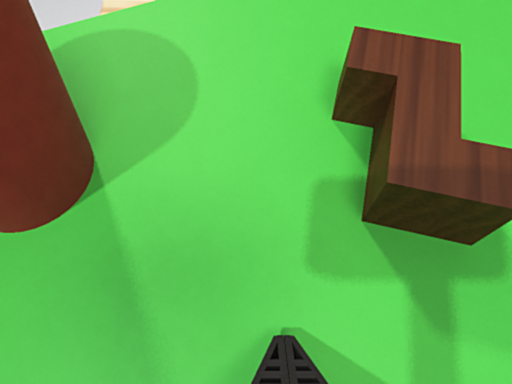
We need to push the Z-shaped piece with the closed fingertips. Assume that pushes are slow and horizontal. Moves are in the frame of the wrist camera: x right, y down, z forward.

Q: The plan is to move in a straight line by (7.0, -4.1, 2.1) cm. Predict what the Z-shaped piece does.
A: It slides, and turns counterclockwise by about 10° (seen from above).

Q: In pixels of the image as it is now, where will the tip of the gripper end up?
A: (456, 218)

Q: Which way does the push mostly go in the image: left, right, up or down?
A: right

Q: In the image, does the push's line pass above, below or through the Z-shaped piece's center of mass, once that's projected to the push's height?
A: Below it
